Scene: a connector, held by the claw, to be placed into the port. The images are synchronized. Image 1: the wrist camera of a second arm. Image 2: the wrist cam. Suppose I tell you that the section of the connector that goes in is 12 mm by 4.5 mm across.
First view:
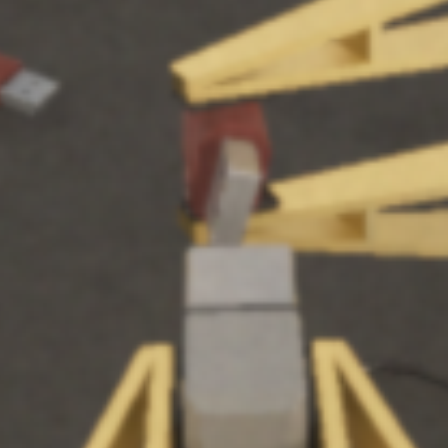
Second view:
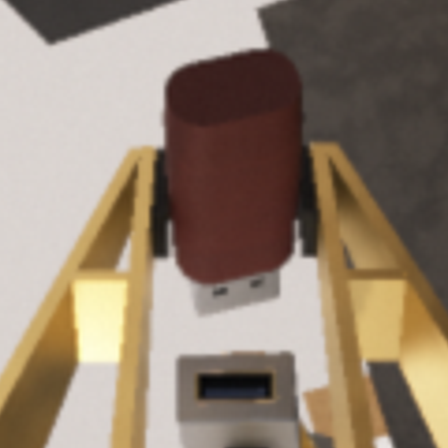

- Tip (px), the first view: (234, 211)
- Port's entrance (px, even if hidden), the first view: (240, 315)
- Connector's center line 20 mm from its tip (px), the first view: (226, 157)
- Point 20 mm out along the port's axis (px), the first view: (237, 233)
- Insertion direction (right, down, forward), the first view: [-0.06, 0.55, -0.83]
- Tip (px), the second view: (234, 295)
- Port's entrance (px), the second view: (235, 386)
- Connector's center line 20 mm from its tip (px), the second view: (233, 214)
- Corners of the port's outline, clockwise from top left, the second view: (196, 373), (273, 370), (274, 399), (196, 402)
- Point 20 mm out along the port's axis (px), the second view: (225, 329)
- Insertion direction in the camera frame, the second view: [0.17, 0.58, 0.80]
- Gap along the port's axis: 30 mm
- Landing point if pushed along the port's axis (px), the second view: (247, 384)
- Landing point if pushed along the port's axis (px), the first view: (239, 329)

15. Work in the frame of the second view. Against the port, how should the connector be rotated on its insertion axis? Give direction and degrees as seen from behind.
Clockwise 15°

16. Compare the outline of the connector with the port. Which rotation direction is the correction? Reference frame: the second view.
Clockwise

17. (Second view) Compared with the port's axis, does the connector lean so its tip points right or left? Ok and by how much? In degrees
4° left

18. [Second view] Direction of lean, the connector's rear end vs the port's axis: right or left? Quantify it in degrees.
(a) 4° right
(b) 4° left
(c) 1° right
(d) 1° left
a

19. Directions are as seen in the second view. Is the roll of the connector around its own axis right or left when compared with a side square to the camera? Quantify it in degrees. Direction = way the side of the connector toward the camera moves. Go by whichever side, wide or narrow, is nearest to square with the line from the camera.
16° right

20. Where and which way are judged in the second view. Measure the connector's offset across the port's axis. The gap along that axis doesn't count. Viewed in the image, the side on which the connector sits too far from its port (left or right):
Right

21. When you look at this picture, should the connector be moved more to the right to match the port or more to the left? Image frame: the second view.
left

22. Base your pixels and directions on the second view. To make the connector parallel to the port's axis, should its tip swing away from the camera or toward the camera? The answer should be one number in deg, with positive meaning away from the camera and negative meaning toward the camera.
2

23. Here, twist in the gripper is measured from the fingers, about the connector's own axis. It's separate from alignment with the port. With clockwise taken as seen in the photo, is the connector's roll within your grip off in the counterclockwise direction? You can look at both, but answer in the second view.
Yes

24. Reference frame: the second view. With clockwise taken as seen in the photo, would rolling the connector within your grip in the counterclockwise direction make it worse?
Yes

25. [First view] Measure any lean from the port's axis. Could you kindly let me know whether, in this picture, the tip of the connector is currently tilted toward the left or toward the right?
The tip is tilted toward the right.
